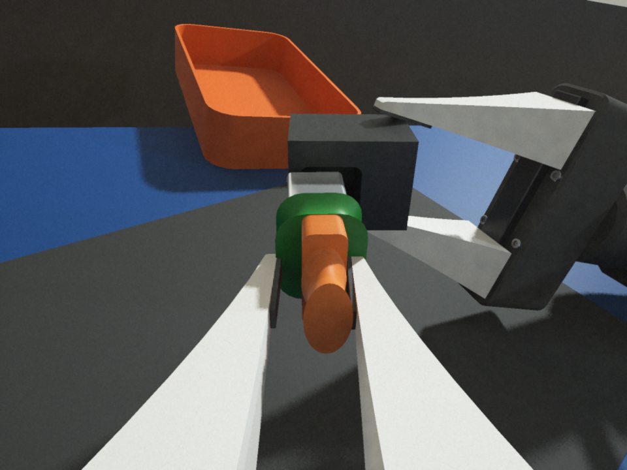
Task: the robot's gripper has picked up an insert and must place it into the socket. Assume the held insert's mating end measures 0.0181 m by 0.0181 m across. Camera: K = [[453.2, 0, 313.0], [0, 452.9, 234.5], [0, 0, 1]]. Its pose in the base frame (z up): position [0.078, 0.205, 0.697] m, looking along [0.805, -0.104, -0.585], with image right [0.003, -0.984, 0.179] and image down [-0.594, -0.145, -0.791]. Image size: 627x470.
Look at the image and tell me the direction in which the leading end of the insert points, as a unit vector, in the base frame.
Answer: [1.00, 0.04, -0.06]

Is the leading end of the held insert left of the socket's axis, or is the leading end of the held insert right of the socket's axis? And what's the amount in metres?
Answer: Left, 0.0056 m

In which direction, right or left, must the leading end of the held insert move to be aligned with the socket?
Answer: Right

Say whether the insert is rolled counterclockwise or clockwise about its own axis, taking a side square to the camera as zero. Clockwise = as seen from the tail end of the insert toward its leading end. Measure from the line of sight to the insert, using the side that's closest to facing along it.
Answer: Clockwise

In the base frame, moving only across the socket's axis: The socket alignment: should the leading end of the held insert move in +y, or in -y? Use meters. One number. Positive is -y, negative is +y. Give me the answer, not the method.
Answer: 0.0056

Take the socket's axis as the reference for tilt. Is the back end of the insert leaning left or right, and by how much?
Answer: Right, 2°

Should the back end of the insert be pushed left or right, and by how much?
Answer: Left, 2°

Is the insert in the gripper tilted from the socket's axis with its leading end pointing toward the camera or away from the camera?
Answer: Toward

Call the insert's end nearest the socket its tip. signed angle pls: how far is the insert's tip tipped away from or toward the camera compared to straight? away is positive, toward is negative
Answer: -2°

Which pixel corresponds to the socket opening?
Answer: (330, 195)

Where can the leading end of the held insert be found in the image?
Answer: (314, 195)

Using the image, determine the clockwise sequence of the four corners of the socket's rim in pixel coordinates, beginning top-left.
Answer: (300, 166), (362, 167), (358, 221), (300, 221)

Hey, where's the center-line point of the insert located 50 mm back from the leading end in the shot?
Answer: (324, 290)

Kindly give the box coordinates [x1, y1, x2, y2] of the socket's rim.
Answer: [300, 166, 362, 221]

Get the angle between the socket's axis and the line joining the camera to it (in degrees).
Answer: 26 deg

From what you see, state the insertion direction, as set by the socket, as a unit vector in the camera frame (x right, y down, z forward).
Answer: [-0.01, -0.52, 0.86]

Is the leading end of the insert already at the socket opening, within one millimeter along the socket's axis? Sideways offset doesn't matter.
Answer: Yes

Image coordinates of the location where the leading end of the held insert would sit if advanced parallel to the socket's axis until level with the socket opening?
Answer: (314, 194)

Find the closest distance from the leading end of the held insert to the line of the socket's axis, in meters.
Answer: 0.0056 m
